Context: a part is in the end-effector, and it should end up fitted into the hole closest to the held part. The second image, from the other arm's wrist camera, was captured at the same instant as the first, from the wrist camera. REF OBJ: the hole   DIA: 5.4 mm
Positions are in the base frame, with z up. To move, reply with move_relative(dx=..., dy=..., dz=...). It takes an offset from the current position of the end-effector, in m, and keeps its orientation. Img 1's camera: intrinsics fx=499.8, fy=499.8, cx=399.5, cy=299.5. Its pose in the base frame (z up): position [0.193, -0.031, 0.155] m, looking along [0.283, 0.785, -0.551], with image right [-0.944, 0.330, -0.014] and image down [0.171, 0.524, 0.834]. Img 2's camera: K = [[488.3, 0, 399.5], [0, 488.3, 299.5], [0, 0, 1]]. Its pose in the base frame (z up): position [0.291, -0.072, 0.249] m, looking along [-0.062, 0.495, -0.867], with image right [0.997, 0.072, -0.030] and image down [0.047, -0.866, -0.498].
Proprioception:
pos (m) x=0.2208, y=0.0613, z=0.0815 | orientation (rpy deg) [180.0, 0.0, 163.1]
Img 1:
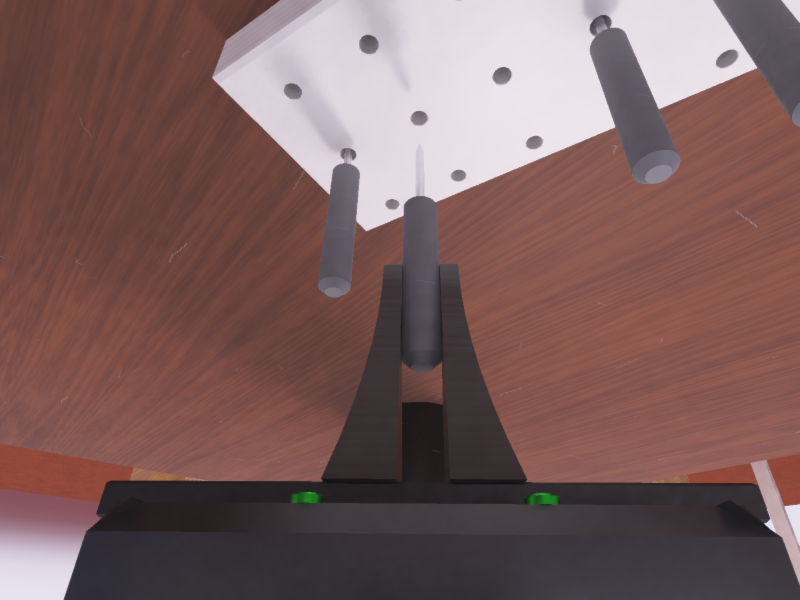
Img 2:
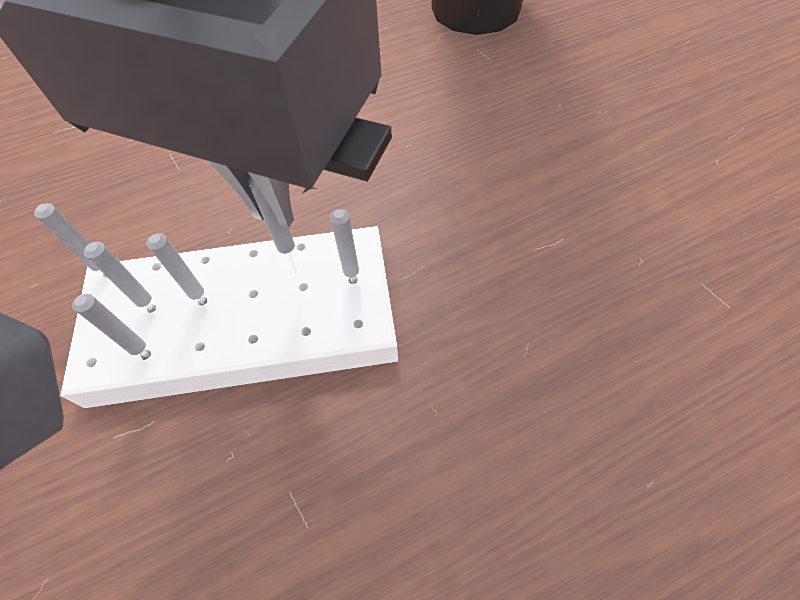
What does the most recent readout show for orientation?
[180.0, 0.0, 163.1]
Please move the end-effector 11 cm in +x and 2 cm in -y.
move_relative(dx=0.1100, dy=-0.0200, dz=0.0000)
